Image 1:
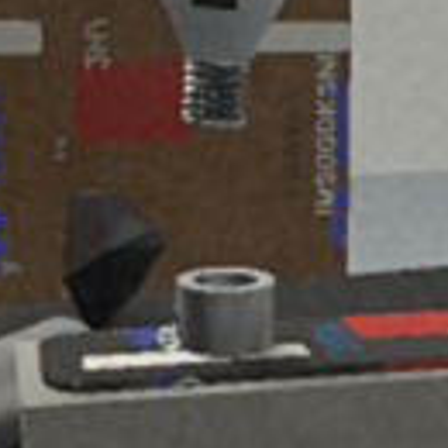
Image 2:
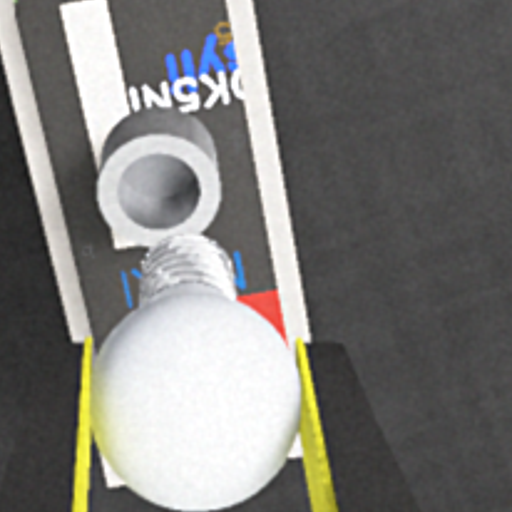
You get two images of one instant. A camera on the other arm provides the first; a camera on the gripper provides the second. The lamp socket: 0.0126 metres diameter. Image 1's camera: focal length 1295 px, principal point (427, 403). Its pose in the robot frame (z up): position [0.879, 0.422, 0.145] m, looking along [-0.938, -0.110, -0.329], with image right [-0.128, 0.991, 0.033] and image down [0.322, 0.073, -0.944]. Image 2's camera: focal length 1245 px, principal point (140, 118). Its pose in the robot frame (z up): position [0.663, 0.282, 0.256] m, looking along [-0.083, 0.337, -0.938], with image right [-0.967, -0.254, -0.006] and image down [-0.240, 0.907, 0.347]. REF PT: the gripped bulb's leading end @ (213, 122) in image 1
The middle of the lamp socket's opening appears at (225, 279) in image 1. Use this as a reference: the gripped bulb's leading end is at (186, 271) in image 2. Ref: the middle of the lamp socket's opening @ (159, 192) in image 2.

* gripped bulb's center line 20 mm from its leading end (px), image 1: (220, 11)
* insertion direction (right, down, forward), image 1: [-0.03, 0.94, 0.33]
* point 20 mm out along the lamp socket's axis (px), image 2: (160, 251)
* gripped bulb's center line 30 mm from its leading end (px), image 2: (196, 422)
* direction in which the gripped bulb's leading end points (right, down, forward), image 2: [0.00, -0.42, 0.91]
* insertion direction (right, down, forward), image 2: [0.01, -0.35, 0.94]
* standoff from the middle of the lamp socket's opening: 29.3 mm
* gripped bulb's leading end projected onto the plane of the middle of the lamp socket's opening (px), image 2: (180, 181)
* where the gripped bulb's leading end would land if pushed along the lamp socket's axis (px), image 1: (216, 275)
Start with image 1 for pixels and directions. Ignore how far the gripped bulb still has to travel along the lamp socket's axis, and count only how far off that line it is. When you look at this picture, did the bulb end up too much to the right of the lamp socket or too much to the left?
left
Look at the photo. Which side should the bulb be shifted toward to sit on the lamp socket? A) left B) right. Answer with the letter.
B
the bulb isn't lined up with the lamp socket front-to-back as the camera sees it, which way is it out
back, away from the camera
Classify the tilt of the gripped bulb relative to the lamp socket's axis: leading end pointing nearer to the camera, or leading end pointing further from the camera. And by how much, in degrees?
0 degrees
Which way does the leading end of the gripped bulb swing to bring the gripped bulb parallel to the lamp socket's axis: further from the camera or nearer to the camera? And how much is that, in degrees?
0 degrees
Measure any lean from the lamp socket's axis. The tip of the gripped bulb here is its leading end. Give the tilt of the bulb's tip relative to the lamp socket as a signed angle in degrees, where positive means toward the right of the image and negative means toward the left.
-5°
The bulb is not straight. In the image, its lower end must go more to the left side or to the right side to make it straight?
right
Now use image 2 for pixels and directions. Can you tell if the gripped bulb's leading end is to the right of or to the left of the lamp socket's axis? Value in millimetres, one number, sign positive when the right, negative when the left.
3.3
